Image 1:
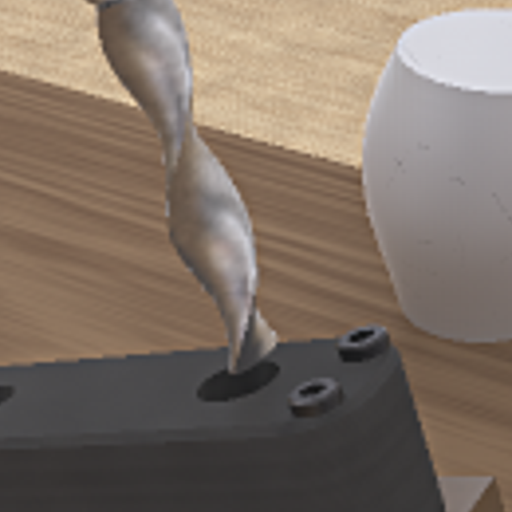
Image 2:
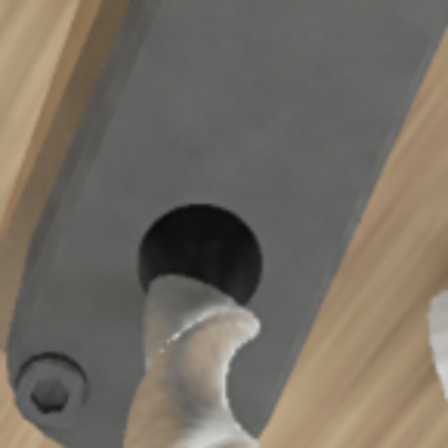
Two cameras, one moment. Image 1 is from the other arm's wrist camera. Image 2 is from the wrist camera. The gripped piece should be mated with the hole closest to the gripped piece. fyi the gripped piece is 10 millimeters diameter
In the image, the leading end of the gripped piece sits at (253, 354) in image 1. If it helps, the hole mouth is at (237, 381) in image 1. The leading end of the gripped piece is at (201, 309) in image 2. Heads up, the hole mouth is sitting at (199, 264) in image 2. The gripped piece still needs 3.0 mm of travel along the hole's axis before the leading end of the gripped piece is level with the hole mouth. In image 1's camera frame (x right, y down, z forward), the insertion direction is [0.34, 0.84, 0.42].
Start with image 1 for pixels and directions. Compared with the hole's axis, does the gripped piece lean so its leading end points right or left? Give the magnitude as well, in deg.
right, 1 deg
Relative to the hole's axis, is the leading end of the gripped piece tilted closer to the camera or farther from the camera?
farther
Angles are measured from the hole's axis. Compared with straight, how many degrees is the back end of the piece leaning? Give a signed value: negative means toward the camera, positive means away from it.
-2°
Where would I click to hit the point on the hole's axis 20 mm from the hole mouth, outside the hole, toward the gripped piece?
(189, 240)
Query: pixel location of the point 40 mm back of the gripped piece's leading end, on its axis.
(151, 60)
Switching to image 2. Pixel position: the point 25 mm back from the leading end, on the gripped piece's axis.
(193, 429)
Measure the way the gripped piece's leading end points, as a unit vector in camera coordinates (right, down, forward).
[0.07, -0.17, 0.98]
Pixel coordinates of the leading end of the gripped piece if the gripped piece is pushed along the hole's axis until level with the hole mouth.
(201, 297)
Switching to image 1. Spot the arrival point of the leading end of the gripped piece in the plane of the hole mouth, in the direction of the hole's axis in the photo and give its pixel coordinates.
(260, 375)
